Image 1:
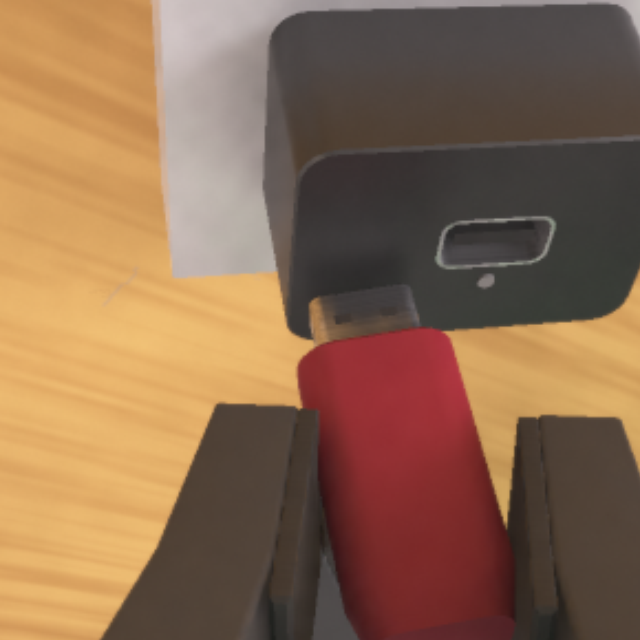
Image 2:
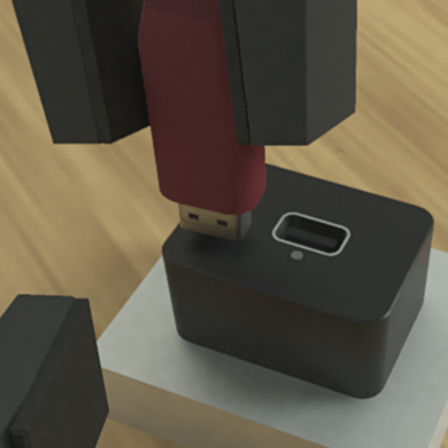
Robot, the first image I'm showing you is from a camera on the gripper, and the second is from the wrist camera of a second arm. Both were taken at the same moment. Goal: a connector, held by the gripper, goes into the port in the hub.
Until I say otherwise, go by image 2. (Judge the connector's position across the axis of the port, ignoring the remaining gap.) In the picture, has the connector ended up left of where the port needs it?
Yes

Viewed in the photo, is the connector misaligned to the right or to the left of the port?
Left

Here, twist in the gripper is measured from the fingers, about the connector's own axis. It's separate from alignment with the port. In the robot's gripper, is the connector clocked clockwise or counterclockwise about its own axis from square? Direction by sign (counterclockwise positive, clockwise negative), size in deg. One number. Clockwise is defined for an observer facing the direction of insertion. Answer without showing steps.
0

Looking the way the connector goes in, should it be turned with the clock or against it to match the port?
With it

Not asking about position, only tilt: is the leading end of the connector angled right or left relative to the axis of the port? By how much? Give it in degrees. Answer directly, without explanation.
Left, 1 degree
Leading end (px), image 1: (359, 306)
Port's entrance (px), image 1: (495, 242)
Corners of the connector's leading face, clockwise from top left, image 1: (307, 296), (410, 280), (409, 316), (310, 332)
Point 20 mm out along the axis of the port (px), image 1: (538, 387)
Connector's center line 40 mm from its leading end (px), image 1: (438, 624)
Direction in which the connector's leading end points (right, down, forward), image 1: [-0.20, -0.83, 0.51]
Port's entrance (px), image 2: (311, 233)
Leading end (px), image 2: (216, 224)
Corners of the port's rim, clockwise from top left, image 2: (287, 212), (350, 230), (335, 256), (271, 236)
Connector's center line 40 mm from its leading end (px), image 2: (198, 14)
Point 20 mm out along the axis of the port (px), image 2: (310, 142)
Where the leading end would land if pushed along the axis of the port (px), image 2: (217, 234)
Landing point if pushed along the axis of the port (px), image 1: (356, 290)

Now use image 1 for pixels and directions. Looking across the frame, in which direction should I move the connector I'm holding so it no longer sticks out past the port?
To the right.
